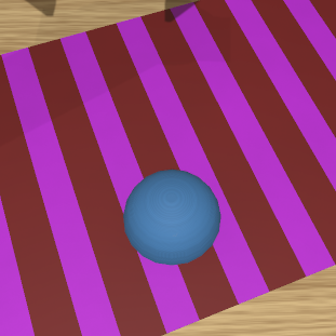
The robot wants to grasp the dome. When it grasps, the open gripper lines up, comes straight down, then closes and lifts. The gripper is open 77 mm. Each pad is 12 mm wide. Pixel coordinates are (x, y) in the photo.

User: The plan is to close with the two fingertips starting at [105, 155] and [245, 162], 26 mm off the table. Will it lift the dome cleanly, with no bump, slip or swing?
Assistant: No.
